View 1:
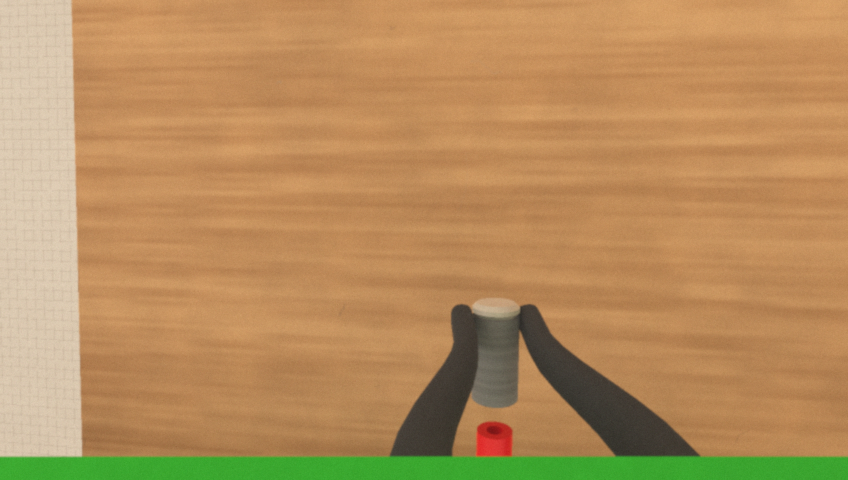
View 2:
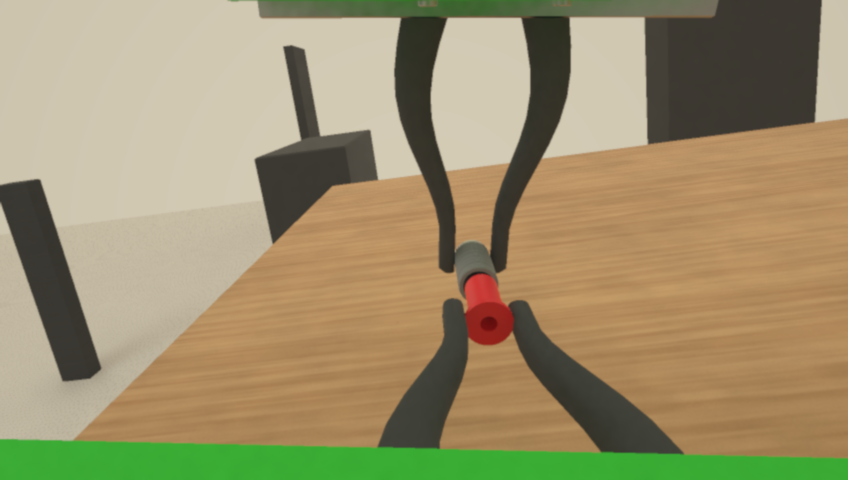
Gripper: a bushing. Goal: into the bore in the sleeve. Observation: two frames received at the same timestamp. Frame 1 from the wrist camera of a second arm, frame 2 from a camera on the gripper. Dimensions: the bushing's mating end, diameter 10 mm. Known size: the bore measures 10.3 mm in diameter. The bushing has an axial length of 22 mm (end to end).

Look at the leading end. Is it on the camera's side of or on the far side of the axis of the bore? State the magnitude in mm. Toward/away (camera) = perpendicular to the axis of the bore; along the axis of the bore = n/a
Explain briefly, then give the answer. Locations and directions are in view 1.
View 1: leading end at (494, 430), bore at (494, 398)
View 2: leading end at (481, 288), bore at (478, 285)
Let g be the gap along the axis, d the offset away from view 1's camera, and s the offset to the right in view 1
s ≈ 0.2 mm
In view 1 it looks 8.5 mm out along the axis: 0.92 g - 0.4 d = 8.5
In view 2 it looks 1.1 mm out along the axis: 0.42 g + 0.9 d + 0.1 s = 1.1
Solving: g = 8.1 mm, d = -2.6 mm
Final answer: Camera's side, 2.6 mm

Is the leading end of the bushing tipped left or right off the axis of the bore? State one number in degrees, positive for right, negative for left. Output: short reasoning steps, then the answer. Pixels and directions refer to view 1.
Leading end at (494, 430)
10 mm back along its center line: (493, 462)
If it were straight, that would be at (494, 463)
The difference has a component of 0.4 px left
At about 3.56 px/mm, that's 0.4 / 3.56 = 0.1 mm
Its rear end leans asin(0.1 / 10) = 1° that way, so its leading end points right
Final answer: 1
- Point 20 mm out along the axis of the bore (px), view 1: (493, 464)
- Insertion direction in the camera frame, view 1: [0.00, -0.99, -0.12]
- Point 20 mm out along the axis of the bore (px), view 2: (485, 313)
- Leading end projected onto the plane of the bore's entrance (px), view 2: (478, 278)
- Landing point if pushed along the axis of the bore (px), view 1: (495, 402)
